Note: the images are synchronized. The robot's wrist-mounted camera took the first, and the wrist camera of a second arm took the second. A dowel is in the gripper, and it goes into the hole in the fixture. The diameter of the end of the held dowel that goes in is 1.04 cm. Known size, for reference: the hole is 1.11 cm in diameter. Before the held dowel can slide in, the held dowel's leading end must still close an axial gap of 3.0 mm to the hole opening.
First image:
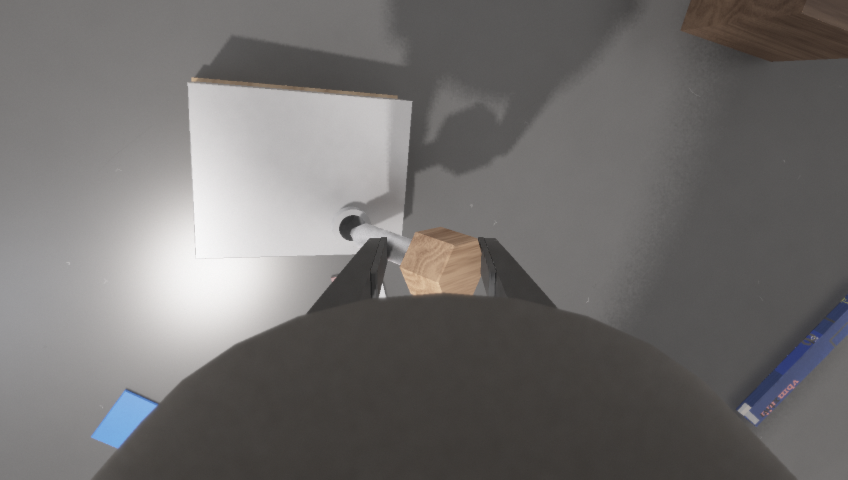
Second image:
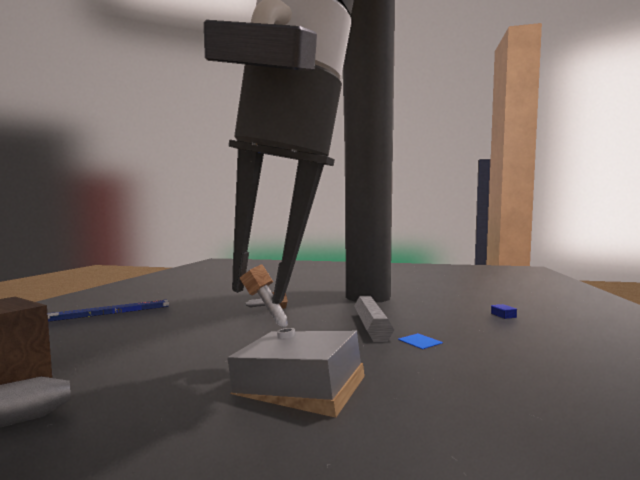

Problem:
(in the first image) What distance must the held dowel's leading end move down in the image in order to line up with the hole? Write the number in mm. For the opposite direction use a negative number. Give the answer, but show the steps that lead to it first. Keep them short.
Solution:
Tip at [354, 232], hole at [352, 228]
Gap along the axis ≈ 3.0 mm
Pushed straight in, it lands at [352, 230]
Its miss has a component of 2.2 px down in the image
Scale that way ≈ 2.32 px/mm
Offset = 2.2 / 2.32 = 0.9 mm
Answer: -0.9
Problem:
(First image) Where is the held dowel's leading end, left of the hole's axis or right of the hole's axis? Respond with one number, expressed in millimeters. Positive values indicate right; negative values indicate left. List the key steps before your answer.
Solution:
Tip at [354, 232], hole at [352, 228]
Gap along the axis ≈ 3.0 mm
Pushed straight in, it lands at [352, 230]
Its miss has a component of 0.1 px right
Scale that way ≈ 2.42 px/mm
Offset = 0.1 / 2.42 = 0.0 mm
Answer: 0.0
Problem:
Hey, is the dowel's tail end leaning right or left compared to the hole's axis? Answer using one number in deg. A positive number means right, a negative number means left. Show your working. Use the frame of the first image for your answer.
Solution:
Tip at [354, 232]
50 mm back along its center line: [447, 268]
If it were straight, that would be at [385, 278]
The difference has a component of 68.5 px right
At about 2.93 px/mm, that's 68.5 / 2.93 = 23.4 mm
Its tail end leans asin(23.4 / 50) = 28° that way, so its tip points left
Answer: +28
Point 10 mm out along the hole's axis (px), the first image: [357, 235]
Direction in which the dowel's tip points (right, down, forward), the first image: [-0.73, -0.24, 0.63]
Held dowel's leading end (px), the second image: [285, 326]
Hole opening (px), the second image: [285, 330]
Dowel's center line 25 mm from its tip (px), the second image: [270, 302]
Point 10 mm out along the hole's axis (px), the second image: [284, 319]
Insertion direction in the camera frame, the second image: [0.13, 0.99, 0.04]
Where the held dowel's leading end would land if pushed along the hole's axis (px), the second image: [286, 330]
